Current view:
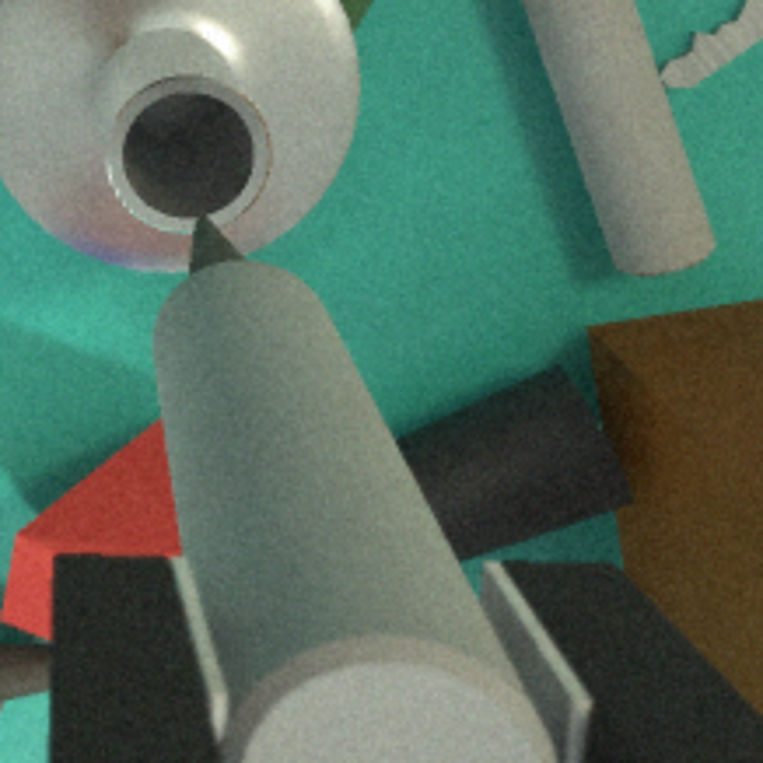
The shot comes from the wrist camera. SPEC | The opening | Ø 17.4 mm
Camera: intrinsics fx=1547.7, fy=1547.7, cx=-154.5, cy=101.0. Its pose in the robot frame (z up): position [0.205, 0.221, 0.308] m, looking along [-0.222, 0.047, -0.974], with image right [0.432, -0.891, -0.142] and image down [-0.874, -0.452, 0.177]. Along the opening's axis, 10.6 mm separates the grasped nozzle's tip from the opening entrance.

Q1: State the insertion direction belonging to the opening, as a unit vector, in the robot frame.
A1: [0.00, 0.00, -1.00]

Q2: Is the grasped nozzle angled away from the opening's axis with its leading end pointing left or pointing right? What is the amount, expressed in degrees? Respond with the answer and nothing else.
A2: 0°

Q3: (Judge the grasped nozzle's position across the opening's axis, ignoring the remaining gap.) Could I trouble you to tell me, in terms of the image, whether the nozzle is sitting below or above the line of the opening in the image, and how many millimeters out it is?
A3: Below, 7 mm

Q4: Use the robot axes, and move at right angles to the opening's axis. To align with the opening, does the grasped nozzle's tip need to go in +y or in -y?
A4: +y

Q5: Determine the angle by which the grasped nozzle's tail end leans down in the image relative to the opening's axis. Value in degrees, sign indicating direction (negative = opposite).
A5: 0

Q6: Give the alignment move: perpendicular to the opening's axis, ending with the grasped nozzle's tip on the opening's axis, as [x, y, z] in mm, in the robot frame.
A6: [5.5, 4.2, 0.0]

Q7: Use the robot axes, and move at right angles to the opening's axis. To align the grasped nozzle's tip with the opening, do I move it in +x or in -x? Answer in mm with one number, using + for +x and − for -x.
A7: +6

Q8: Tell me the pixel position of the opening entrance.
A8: [188, 155]

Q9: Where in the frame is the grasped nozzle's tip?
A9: [203, 225]

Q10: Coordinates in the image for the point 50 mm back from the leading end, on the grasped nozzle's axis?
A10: [245, 356]

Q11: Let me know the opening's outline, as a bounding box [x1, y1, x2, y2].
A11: [122, 92, 254, 218]

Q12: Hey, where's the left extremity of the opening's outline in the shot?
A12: [122, 153]

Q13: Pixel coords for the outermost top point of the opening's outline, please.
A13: [190, 92]

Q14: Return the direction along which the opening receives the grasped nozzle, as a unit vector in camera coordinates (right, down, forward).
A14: [0.14, -0.18, 0.97]

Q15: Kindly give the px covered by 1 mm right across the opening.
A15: 7.6

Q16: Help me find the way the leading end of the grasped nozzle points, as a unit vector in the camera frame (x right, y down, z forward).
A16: [0.14, -0.17, 0.97]

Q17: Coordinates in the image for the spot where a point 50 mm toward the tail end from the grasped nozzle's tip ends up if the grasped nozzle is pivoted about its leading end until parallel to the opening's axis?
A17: [246, 358]

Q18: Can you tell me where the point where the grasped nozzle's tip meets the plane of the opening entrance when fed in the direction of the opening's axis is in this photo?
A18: [196, 205]

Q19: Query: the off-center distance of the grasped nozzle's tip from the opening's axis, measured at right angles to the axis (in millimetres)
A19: 7 mm
